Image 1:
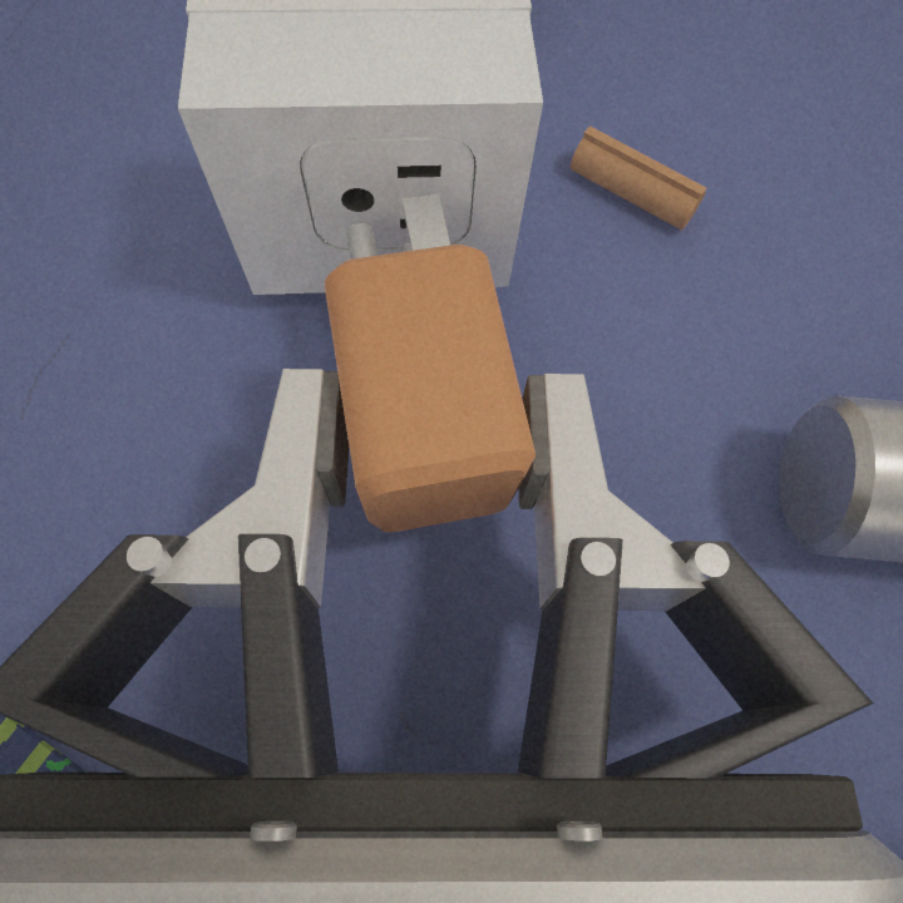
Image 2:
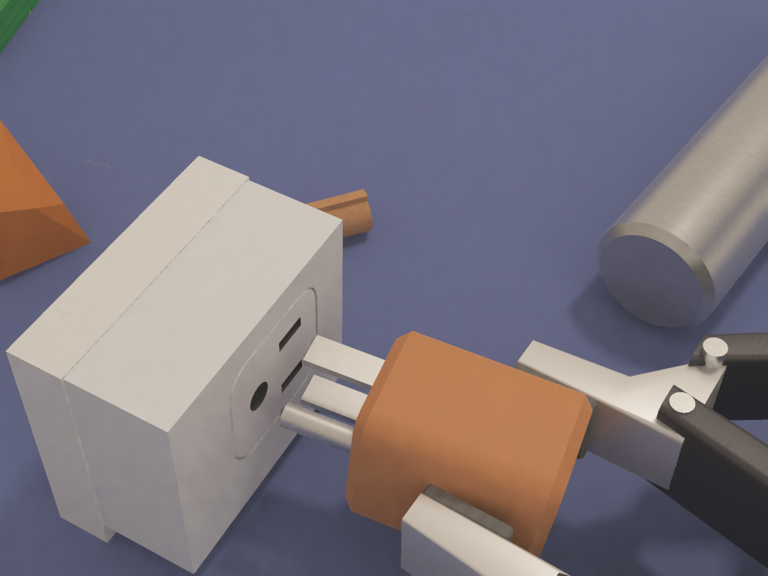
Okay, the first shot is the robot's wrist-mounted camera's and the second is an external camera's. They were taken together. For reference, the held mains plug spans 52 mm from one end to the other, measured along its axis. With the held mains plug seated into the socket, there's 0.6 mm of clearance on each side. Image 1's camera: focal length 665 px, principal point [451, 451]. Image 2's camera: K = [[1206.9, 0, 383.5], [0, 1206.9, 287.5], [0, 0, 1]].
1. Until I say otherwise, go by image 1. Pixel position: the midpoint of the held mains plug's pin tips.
[391, 225]

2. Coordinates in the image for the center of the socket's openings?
[391, 199]

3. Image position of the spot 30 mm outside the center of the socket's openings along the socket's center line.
[396, 344]

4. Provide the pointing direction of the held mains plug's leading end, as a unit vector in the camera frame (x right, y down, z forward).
[-0.19, -0.93, 0.30]

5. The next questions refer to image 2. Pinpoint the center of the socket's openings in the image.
[276, 374]

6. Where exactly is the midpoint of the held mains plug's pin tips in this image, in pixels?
[295, 389]

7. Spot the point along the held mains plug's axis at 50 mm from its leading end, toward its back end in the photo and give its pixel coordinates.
[551, 487]

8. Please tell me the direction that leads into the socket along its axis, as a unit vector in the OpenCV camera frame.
[-0.87, -0.38, 0.30]

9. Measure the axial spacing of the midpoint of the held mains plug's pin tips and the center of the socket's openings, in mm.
4 mm

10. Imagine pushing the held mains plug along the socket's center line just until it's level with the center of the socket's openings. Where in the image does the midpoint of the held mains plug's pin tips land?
[276, 380]

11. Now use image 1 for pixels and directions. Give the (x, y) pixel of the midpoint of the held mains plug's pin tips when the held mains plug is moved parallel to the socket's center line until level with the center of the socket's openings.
[391, 206]

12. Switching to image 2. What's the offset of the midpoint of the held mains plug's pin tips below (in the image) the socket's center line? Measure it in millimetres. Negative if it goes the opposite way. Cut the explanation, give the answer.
1

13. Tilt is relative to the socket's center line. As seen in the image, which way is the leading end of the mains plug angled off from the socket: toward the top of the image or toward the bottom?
bottom

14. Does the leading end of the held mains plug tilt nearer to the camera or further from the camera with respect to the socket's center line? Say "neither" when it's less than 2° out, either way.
nearer

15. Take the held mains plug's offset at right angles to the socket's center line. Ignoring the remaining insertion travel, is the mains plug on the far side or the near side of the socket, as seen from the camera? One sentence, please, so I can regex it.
It is on the far side.
